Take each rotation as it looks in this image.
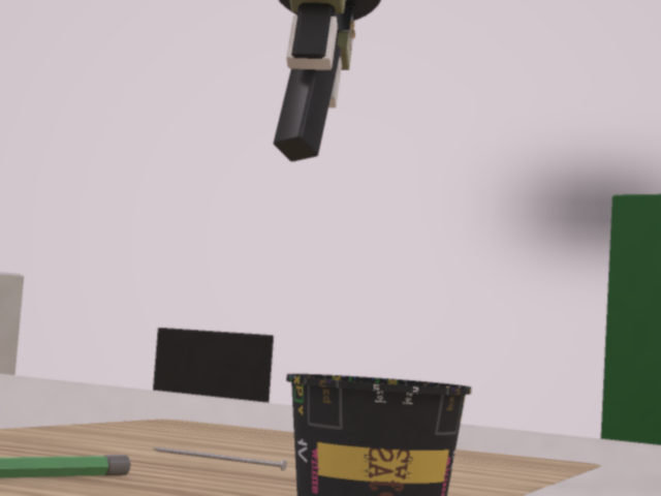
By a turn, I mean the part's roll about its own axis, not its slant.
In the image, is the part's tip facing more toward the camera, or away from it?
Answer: toward
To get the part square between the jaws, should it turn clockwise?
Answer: yes
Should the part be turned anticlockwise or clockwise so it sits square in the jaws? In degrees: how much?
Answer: 28° clockwise
